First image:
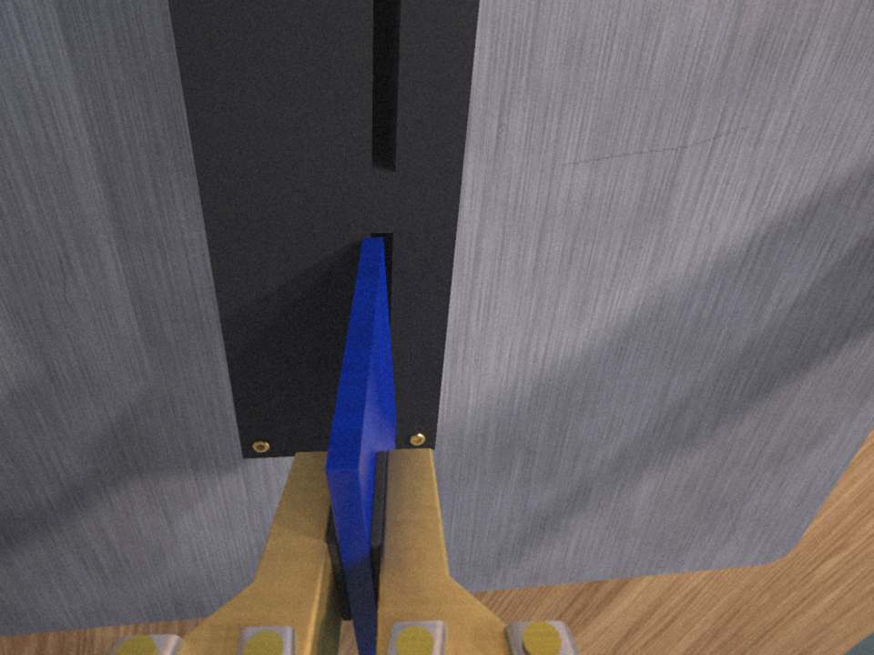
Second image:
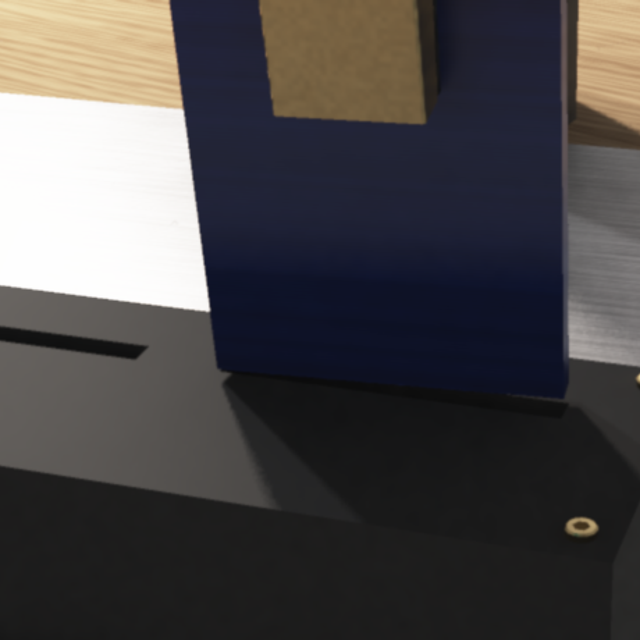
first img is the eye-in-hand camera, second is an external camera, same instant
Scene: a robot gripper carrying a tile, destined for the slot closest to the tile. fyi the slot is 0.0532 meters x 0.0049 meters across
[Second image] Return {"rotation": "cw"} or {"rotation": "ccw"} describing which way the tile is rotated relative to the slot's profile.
{"rotation": "ccw"}
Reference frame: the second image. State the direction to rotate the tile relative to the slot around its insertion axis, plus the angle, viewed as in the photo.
clockwise, 5°
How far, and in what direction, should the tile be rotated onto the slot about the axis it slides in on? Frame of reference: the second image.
5 degrees clockwise
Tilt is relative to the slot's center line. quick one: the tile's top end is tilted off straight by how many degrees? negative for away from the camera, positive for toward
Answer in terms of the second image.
+6°
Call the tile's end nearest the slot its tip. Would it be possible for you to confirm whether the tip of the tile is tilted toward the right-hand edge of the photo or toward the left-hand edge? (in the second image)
It is tilted toward the right-hand edge.
